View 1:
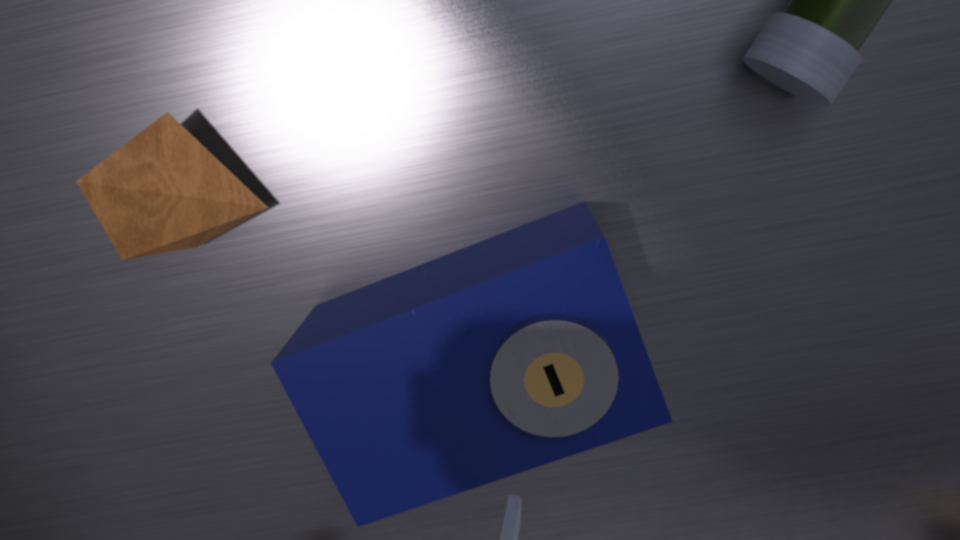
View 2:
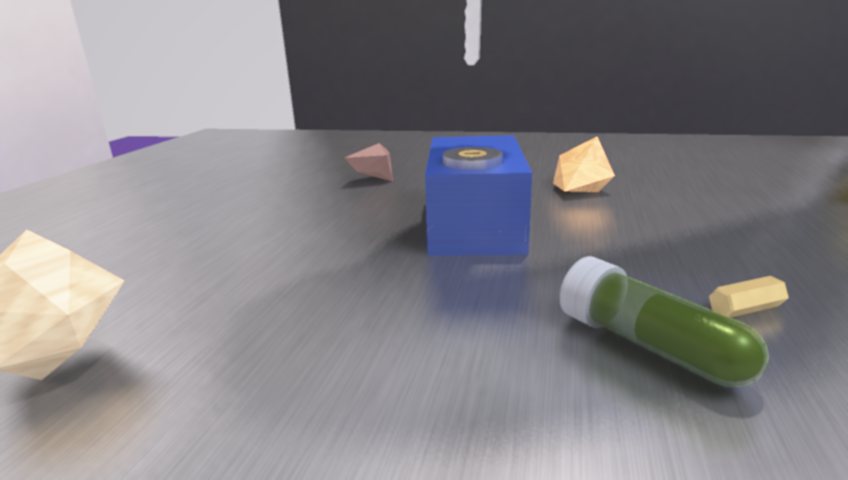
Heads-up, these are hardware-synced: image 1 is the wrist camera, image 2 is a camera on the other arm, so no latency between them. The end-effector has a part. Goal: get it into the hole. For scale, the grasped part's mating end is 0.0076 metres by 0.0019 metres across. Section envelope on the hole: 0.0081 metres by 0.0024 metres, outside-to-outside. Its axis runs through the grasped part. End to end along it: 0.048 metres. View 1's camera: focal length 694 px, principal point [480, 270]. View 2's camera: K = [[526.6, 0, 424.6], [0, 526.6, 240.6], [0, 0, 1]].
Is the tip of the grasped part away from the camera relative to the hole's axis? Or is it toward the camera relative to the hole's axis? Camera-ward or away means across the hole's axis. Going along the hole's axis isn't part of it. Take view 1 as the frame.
away
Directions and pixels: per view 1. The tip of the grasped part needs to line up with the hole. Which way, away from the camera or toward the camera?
toward
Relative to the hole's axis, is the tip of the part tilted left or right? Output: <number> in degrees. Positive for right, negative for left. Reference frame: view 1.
7
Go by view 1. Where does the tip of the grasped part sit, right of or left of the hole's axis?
left
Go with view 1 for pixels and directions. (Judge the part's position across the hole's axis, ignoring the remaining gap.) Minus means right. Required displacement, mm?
-9.6 mm
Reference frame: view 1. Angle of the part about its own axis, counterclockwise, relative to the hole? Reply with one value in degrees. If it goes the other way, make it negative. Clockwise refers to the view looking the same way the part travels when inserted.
-22
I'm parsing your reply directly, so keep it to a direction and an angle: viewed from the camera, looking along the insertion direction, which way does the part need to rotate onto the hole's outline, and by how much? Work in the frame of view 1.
counterclockwise 22°
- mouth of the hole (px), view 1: [554, 380]
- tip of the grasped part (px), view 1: [515, 503]
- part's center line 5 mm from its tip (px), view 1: [512, 522]
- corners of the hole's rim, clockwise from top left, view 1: [542, 366], [552, 363], [565, 393], [555, 396]
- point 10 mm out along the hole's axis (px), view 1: [557, 400]
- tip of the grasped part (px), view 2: [471, 64]
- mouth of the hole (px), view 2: [472, 153]
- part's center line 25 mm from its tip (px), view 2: [472, 8]
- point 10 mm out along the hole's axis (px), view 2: [472, 133]
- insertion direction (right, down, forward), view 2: [0.04, 0.92, 0.39]
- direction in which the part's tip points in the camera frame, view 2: [-0.01, 0.96, 0.28]
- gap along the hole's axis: 40.7 mm
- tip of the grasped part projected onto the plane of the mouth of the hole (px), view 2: [471, 148]
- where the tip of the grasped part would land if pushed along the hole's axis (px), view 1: [513, 396]
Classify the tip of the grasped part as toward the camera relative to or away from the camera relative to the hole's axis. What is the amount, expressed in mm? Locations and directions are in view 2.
away, 10.1 mm
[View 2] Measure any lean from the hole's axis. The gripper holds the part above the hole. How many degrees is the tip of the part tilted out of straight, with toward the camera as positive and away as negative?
+7°
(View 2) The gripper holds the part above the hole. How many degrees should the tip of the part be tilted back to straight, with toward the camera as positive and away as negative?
-7°
